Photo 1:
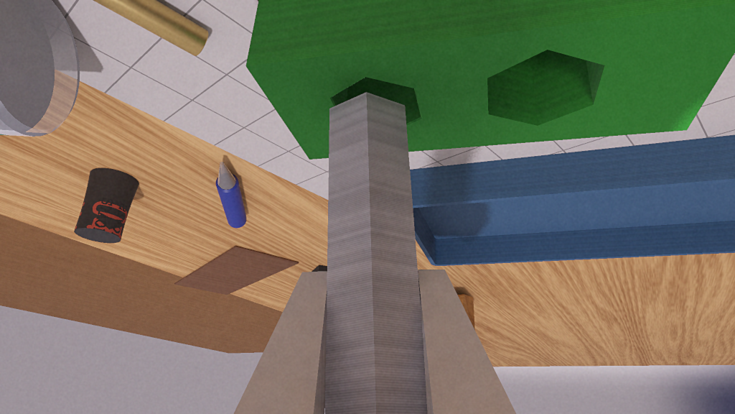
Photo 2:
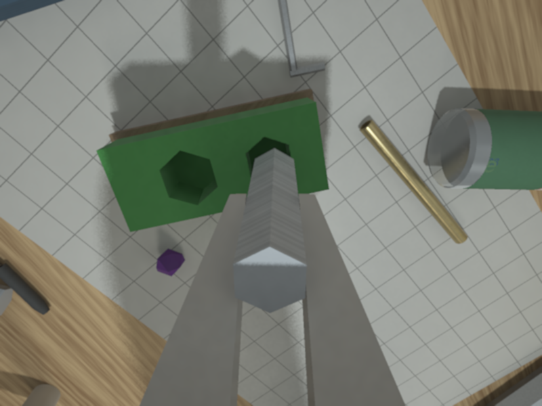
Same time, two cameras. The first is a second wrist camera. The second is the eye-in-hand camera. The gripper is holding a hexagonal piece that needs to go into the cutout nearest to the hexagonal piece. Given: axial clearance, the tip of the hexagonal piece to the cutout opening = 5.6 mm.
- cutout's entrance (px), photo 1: (377, 108)
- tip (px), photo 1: (367, 120)
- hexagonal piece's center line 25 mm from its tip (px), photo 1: (370, 208)
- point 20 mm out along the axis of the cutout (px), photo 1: (373, 176)
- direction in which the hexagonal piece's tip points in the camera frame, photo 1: [-0.02, -0.88, 0.47]
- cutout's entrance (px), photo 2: (269, 161)
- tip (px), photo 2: (274, 169)
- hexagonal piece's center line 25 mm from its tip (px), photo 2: (273, 190)
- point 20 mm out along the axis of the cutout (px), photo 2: (271, 173)
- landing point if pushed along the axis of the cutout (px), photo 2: (273, 166)
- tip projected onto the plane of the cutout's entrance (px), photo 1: (369, 102)
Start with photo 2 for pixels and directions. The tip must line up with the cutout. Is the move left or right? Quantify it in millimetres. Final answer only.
1.5 mm left
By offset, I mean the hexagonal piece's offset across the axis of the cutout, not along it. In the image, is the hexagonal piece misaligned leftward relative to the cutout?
No
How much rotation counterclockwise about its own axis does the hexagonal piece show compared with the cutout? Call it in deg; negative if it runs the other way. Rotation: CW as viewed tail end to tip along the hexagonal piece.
-11.6
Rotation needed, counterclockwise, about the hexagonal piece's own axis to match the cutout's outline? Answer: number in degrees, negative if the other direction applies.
11.6
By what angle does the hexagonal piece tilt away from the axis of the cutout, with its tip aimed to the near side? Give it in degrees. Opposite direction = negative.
2.6
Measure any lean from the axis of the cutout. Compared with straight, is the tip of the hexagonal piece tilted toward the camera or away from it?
The tip is tilted 2.6° toward the camera.
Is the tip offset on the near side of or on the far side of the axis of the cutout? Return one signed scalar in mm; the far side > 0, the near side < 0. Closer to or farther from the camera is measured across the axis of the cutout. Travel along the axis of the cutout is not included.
3.0
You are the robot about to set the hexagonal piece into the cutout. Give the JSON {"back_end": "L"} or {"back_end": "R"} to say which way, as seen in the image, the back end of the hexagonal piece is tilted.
{"back_end": "L"}
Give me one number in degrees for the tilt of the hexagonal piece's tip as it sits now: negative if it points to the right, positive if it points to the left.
-5.2°
